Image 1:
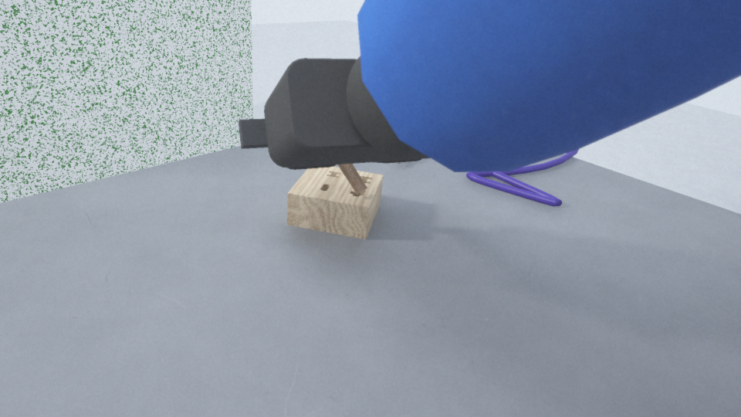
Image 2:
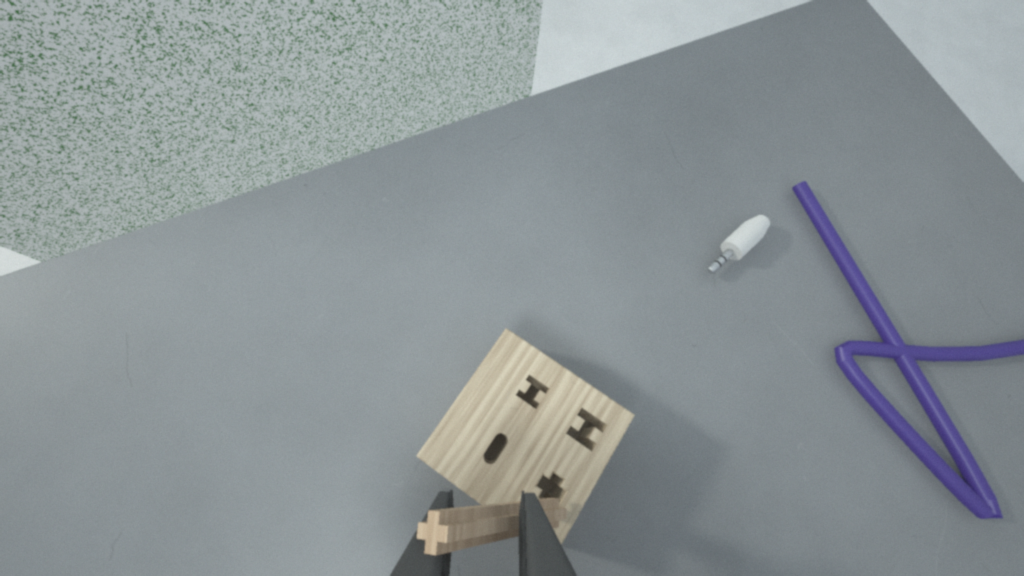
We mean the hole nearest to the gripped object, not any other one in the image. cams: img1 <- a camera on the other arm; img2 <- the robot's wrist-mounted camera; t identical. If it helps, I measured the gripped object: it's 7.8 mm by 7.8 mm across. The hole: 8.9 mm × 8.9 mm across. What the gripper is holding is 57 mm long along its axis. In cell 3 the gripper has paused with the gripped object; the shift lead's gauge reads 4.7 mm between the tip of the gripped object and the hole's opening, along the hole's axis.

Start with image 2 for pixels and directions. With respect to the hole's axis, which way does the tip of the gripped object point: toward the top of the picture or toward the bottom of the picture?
Down
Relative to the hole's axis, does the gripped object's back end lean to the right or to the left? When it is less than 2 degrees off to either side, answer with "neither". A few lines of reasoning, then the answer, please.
Tip at (554,512)
50 mm back along its center line: (453,528)
If it were straight, that would be at (589,555)
The difference has a component of 132.9 px to the left
At about 4.83 px/mm, that's 132.9 / 4.83 = 27.5 mm
Its back end leans asin(27.5 / 50) = 33° that way, so its tip points to the right
So: Left
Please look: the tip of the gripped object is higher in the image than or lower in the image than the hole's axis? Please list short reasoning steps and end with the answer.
Tip at (554,512), hole at (551,488)
Gap along the axis ≈ 4.7 mm
Pushed straight in, it lands at (552,509)
Its miss has a component of 21.0 px toward the bottom of the picture
Scale that way ≈ 3.47 px/mm
Offset = 21.0 / 3.47 = 6.1 mm
So: Lower
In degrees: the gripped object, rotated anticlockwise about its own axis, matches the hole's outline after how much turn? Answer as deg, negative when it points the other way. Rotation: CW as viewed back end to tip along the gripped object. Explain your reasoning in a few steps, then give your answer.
Across its tip, its midline runs from (554,498) to (554,526)
Matched to the hole, that would run from (561,500) to (548,523)
So it's rolled about 33° anticlockwise
So: -33
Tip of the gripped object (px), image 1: (361,190)
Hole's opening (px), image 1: (357,193)
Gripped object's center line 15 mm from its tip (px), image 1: (350,173)
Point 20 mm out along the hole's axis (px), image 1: (359,164)
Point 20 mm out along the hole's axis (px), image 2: (560,497)
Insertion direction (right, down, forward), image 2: [-0.05, 0.30, 0.95]
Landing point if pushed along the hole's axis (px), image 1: (361,197)
